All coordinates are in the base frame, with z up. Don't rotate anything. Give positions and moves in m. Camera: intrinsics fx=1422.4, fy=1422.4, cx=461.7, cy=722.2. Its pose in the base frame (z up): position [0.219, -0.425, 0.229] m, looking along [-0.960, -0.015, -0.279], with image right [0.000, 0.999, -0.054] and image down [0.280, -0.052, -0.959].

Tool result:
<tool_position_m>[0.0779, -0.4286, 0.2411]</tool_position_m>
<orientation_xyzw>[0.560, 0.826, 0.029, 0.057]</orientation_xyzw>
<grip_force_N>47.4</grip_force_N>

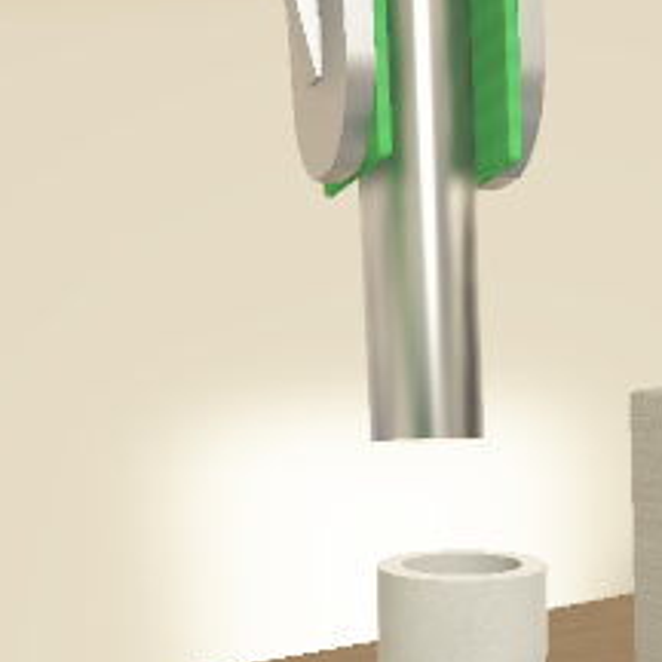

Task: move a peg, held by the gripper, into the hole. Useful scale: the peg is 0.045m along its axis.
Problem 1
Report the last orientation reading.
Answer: [0.560, 0.826, 0.029, 0.057]
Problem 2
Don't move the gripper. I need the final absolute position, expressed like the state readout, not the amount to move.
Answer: [0.0779, -0.4286, 0.2411]
